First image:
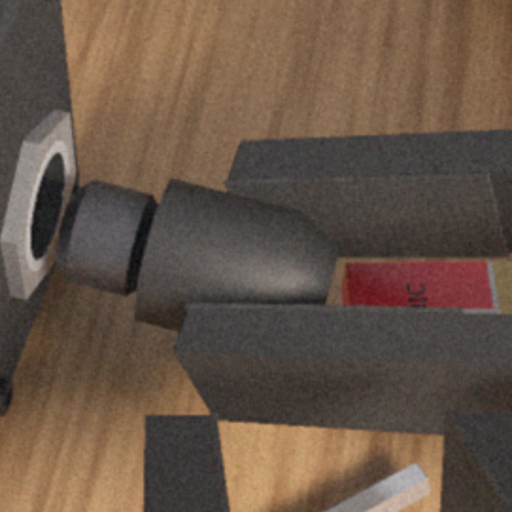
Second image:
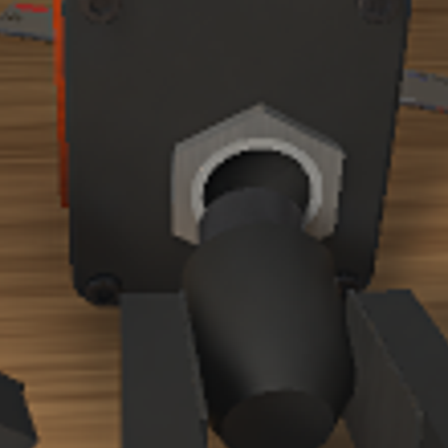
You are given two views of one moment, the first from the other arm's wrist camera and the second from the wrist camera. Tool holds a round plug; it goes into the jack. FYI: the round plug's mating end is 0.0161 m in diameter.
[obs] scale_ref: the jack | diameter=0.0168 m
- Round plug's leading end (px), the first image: [67, 226]
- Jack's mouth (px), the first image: [47, 206]
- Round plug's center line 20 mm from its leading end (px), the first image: [192, 259]
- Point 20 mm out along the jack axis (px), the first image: [173, 234]
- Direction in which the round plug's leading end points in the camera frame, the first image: [-0.96, -0.26, 0.12]
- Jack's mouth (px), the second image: [257, 194]
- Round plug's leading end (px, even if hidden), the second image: [249, 219]
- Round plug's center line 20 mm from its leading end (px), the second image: [262, 311]
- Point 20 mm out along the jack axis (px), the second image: [271, 276]
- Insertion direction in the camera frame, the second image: [0.01, -0.59, 0.81]
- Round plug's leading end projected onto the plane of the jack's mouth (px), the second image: [247, 206]
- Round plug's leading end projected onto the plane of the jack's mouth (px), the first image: [46, 222]
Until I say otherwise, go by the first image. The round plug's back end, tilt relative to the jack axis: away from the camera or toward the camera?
Away
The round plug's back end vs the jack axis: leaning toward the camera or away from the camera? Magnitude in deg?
3° away
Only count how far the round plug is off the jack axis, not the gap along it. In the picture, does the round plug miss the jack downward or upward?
It misses downward in the picture.
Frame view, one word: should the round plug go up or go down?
up
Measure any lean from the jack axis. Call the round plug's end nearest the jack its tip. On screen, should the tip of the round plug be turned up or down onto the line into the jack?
down
